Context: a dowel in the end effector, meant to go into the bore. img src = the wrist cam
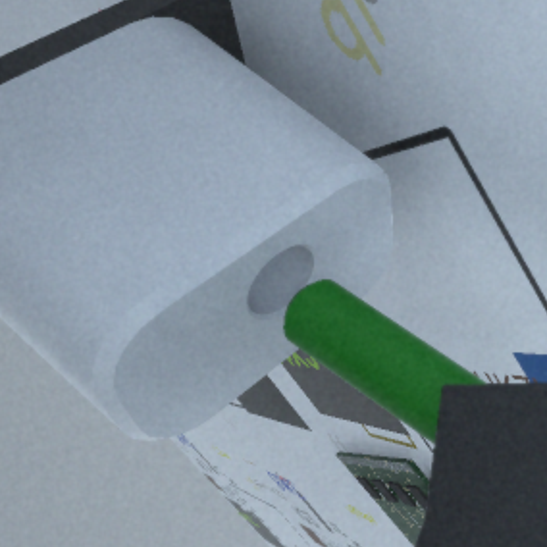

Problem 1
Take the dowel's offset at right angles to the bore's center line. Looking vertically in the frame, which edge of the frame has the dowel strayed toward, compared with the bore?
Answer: The bottom edge
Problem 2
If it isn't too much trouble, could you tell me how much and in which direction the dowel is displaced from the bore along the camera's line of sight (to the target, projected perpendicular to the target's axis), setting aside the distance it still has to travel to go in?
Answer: 0.8 mm away from the camera
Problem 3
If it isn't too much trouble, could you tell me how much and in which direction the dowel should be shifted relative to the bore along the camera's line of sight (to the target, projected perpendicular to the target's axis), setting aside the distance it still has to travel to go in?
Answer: 0.8 mm toward the camera
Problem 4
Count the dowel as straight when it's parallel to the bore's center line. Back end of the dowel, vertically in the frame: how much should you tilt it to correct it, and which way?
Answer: 4°, down
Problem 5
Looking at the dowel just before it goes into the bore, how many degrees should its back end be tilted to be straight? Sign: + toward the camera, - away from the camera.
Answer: -5°
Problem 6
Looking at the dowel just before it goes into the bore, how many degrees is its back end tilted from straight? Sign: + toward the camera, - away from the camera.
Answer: +5°
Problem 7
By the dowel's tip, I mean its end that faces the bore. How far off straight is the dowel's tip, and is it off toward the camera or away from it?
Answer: 5°, away from the camera
